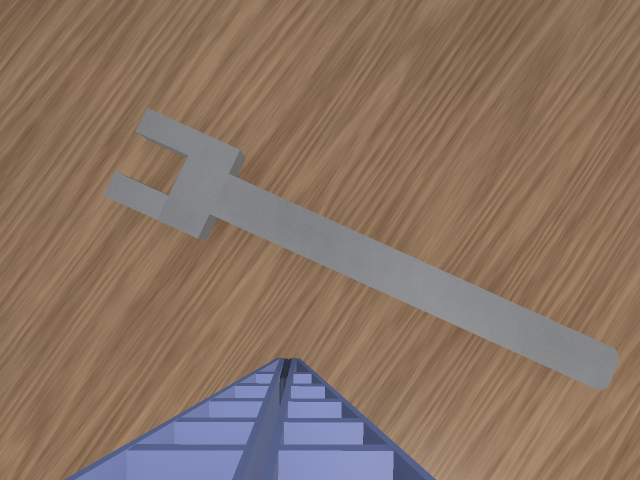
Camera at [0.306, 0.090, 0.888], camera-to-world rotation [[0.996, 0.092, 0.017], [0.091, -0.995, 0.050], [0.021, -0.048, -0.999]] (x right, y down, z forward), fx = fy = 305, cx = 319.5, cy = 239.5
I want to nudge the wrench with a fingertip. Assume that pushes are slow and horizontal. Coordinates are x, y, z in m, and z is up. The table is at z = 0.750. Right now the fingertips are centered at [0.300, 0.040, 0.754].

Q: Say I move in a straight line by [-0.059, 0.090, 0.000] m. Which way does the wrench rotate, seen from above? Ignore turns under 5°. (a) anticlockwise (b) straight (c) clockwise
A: c

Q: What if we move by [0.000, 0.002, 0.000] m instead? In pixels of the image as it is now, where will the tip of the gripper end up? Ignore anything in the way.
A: [288, 366]

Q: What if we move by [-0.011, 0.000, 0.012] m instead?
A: [258, 379]
